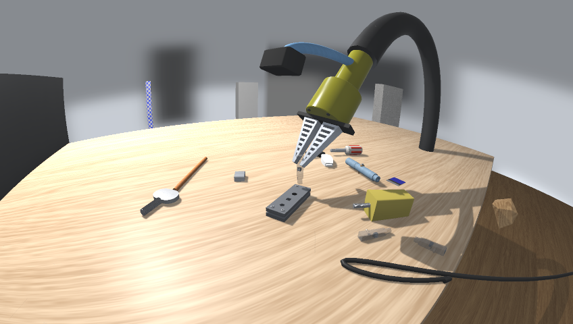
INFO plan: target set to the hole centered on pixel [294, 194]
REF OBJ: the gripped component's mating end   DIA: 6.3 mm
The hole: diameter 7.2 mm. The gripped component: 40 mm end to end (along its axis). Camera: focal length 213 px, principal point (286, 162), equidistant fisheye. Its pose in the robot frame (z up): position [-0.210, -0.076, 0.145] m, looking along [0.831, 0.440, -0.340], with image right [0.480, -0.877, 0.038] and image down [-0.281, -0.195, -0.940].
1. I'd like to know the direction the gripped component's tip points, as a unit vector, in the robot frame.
[-0.03, -0.07, -1.00]

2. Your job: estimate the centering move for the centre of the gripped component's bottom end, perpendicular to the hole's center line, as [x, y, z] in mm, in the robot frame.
[-20.2, -2.0, 0.0]

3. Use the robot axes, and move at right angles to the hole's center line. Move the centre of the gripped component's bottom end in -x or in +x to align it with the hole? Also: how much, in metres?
-x, 0.0202 m

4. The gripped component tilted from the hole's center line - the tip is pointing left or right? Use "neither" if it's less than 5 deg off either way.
neither

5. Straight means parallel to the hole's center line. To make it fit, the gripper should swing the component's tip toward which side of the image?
Left

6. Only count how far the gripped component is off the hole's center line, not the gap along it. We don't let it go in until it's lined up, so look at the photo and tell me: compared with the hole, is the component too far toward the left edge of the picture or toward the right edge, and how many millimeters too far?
Toward the right edge, 6.5 mm

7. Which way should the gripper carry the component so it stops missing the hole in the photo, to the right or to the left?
It should carry it to the left.

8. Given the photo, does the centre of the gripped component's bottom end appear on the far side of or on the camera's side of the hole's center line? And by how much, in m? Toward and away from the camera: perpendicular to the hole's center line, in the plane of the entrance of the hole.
Unclear from this view: probably between 0.0100 m to the far side and 0.0220 m to the far side. A closer look or another angle would help.

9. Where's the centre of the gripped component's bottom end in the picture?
(300, 183)

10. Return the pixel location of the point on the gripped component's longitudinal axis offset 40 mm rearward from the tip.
(300, 155)

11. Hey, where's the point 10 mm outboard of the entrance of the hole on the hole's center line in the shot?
(294, 187)

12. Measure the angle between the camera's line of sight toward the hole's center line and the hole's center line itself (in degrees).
61.6 deg

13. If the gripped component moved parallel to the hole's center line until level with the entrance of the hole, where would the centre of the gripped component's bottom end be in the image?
(299, 187)
